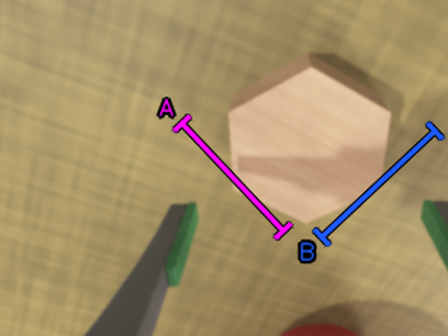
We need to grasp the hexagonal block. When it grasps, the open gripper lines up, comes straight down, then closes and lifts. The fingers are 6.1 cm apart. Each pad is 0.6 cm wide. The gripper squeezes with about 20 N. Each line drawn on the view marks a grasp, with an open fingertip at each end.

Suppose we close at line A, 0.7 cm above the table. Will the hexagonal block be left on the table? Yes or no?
Yes
